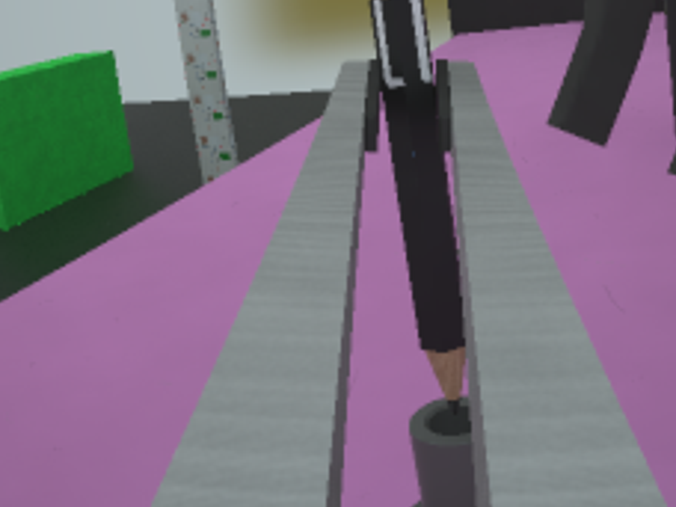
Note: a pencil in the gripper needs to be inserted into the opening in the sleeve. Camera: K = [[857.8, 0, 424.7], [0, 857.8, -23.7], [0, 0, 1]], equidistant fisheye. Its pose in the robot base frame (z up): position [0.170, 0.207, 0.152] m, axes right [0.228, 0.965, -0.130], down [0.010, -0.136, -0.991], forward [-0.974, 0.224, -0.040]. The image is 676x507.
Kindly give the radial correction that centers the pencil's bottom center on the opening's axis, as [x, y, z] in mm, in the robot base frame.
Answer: [0.5, -0.1, 0.0]
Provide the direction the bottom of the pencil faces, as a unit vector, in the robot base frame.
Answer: [0.00, 0.00, -1.00]
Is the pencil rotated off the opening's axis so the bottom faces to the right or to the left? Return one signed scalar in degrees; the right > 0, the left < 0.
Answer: 0
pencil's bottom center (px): (455, 413)
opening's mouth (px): (456, 418)
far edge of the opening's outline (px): (454, 404)
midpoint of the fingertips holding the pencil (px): (408, 75)
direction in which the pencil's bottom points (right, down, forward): [0.13, 0.99, 0.04]
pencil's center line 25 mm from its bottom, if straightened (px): (440, 306)
